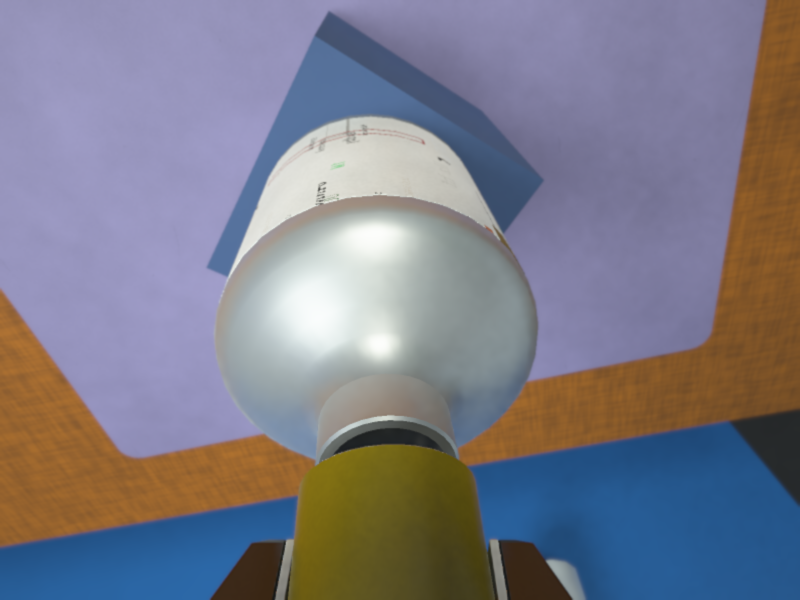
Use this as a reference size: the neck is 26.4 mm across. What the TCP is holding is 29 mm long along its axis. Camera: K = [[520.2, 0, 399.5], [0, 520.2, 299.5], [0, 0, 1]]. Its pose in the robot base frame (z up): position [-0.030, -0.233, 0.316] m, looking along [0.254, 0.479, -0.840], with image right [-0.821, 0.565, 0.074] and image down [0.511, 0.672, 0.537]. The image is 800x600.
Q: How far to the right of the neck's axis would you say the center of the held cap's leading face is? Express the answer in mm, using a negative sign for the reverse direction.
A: -0.2
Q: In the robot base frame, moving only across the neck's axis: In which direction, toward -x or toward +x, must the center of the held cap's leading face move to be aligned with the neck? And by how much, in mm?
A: -x, 0.3 mm
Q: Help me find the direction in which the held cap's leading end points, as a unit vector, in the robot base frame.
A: [-0.13, -0.14, -0.98]
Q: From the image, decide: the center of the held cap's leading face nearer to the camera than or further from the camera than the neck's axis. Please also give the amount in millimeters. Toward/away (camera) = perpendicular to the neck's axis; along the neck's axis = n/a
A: further, 0.1 mm
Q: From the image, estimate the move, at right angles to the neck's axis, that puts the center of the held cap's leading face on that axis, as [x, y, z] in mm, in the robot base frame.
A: [-0.3, 0.0, 0.0]
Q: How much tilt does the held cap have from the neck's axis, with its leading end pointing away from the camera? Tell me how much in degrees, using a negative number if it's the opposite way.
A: -11
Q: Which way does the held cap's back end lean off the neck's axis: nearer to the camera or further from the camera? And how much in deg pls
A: further, 11 deg
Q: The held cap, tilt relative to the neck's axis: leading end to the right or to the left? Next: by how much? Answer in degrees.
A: right, 2 deg
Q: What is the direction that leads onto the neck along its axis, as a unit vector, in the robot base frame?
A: [0.00, 0.00, -1.00]
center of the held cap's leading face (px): x=387, y=490
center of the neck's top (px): x=387, y=470
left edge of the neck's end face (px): x=318, y=475
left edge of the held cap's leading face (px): x=300, y=495
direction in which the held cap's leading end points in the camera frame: [-0.05, -0.69, 0.73]
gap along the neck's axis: 4.3 mm
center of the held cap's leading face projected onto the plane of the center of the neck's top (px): x=386, y=470
